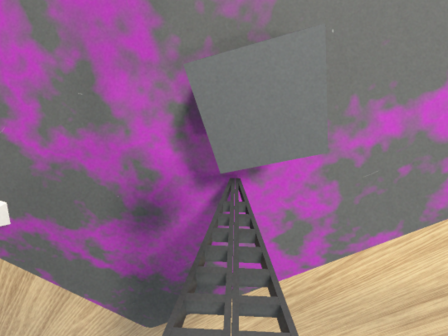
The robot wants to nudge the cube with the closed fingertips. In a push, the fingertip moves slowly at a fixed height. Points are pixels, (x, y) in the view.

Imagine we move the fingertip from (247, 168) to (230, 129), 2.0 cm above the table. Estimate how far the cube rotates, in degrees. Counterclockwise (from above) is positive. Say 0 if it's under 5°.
-19
